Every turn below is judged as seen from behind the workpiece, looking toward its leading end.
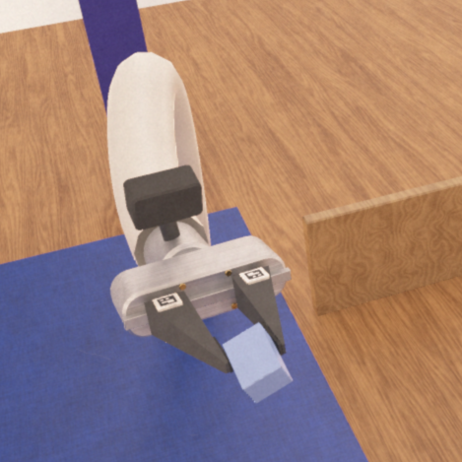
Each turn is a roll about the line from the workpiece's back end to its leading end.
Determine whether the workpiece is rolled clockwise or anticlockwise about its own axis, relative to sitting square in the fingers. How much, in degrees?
23 degrees clockwise
